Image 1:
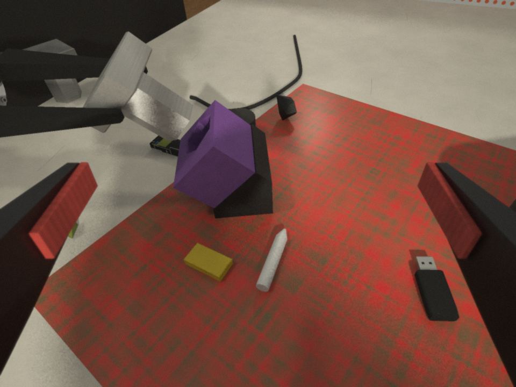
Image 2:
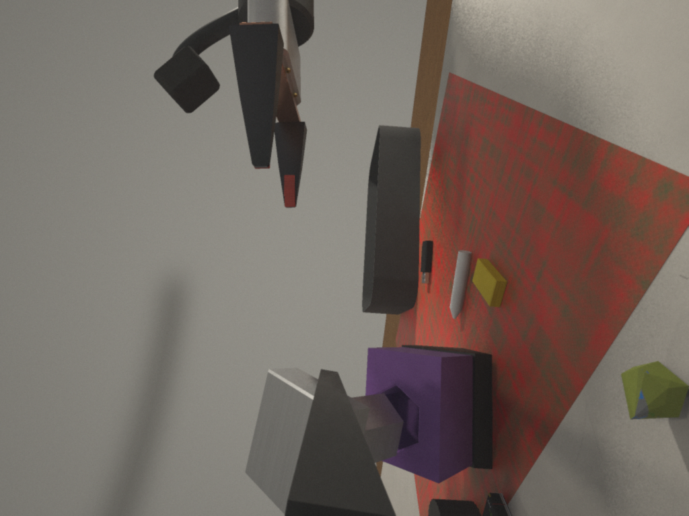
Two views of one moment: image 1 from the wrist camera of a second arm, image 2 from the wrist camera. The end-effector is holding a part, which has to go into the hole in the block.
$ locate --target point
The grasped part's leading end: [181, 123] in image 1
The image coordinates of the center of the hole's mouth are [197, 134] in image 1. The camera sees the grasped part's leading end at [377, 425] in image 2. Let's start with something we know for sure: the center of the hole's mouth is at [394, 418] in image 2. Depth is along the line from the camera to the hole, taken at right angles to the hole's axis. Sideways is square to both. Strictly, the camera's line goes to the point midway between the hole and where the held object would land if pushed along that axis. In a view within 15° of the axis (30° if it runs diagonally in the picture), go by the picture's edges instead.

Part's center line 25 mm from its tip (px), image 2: [346, 432]
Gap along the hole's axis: 15.8 mm

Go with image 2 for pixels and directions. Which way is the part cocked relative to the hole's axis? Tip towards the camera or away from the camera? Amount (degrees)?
1 degree away

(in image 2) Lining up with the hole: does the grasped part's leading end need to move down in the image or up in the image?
Up

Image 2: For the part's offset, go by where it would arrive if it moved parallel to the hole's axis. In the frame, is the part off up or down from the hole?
down
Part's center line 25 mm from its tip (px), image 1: [152, 105]
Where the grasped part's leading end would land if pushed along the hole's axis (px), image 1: [197, 133]
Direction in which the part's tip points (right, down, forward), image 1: [0.73, 0.42, 0.54]

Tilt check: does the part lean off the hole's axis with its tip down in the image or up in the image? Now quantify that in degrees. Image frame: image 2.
1 degree down
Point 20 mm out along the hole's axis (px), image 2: [372, 423]
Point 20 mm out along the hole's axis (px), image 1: [176, 121]
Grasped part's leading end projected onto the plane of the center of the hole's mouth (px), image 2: [394, 420]

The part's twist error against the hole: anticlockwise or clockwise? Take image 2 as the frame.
The twist error is clockwise.

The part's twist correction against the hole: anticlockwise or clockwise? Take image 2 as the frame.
The twist correction is anticlockwise.
